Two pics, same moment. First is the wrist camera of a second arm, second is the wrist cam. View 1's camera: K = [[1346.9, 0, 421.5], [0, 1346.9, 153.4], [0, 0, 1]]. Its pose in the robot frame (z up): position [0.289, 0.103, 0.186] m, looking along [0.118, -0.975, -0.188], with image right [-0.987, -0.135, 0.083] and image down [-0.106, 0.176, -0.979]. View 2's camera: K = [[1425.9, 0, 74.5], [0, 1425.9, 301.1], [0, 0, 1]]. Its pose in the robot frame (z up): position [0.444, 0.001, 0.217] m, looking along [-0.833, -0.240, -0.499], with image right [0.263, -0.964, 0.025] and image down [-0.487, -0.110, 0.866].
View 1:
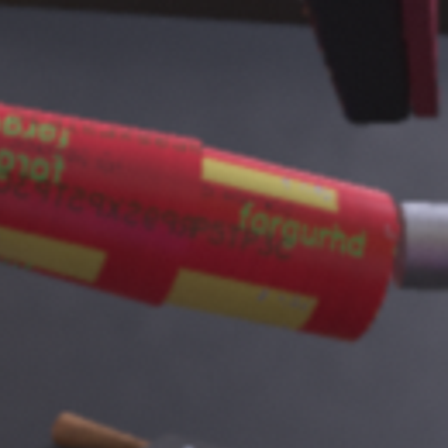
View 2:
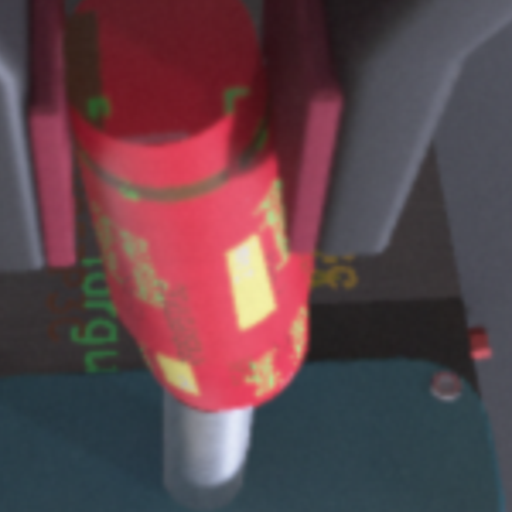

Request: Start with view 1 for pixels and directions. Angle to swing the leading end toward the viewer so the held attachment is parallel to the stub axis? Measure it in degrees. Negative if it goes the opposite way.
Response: 10
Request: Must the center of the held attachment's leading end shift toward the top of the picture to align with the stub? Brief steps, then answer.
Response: Leading end at (367, 268), stub at (398, 246)
Gap along the axis ≈ 3.3 mm
Pushed straight on, it lands at (394, 268)
Its miss has a component of 22.7 px toward the bottom of the picture
Scale that way ≈ 8.24 px/mm
Offset = 22.7 / 8.24 = 2.8 mm
Answer: Yes
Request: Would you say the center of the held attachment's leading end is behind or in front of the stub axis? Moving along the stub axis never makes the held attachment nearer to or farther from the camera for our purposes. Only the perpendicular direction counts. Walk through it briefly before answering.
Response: View 1: leading end at (367, 268), stub at (398, 246)
View 2: leading end at (223, 330), stub at (210, 371)
Let g be the gap along the axis, d the offset away from view 1's camera, and s the offset downward in view 1
s ≈ 2.7 mm
In view 1 it looks 3.7 mm out along the axis: 0.98 g + 0.18 d = 3.7
In view 2 it looks 1.2 mm across the axis (right is positive): 0.92 d - 0.4 s = 1.2
Solving: g = 3.3 mm, d = 2.5 mm
Answer: Behind
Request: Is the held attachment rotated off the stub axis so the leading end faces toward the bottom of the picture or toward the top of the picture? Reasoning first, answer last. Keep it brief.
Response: Leading end at (367, 268)
30 mm back along its center line: (125, 211)
If it were straight, that would be at (115, 260)
The difference has a component of 48.3 px toward the top of the picture
At about 8.64 px/mm, that's 48.3 / 8.64 = 5.6 mm
Its tail end leans asin(5.6 / 30) = 11° that way, so its leading end points toward the bottom of the picture
Answer: Down
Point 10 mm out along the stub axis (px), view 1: (316, 243)
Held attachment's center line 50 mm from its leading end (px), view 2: (184, 167)
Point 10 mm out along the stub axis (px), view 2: (213, 328)
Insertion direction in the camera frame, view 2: [0.05, 0.50, 0.87]
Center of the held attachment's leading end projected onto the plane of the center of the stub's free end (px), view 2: (222, 344)
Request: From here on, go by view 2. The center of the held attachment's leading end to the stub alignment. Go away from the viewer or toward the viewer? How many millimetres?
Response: Toward, 3.5 mm
